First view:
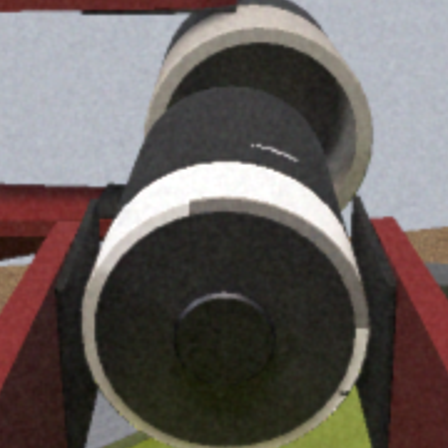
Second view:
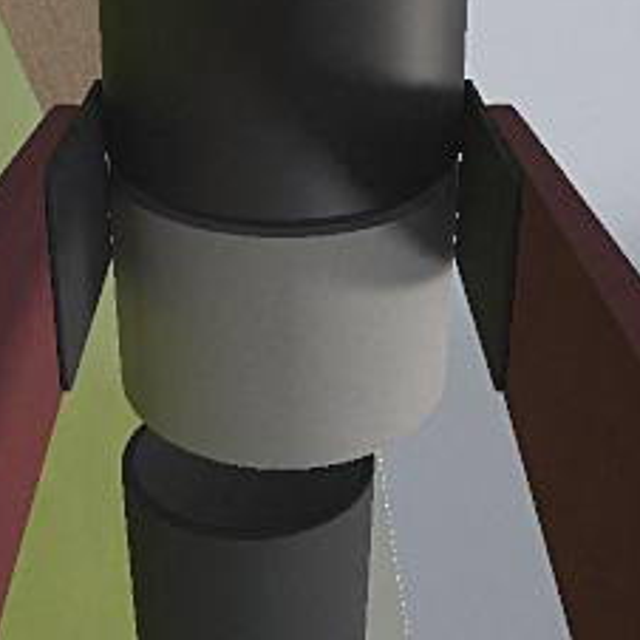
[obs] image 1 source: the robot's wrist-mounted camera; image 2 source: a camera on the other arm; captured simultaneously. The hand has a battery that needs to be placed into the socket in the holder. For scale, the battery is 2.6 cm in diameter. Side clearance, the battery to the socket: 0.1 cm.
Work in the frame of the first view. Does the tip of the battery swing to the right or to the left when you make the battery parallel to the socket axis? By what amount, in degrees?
1° left
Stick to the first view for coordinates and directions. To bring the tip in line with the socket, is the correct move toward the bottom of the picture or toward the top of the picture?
up
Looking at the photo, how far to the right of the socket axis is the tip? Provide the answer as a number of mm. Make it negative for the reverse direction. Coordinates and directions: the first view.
-4.0
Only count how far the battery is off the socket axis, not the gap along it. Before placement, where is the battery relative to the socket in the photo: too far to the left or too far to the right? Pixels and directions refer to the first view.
It's too far to the left.
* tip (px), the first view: (231, 180)
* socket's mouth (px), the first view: (259, 139)
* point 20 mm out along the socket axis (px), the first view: (265, 178)
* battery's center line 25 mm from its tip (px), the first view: (228, 242)
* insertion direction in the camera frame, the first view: [0.00, -0.18, 0.98]
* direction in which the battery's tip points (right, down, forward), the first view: [0.02, -0.18, 0.98]
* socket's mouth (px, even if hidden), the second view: (283, 371)
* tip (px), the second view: (247, 456)
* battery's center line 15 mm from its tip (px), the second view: (249, 560)
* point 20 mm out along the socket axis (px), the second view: (283, 515)
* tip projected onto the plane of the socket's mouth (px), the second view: (246, 394)
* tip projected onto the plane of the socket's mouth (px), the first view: (230, 164)
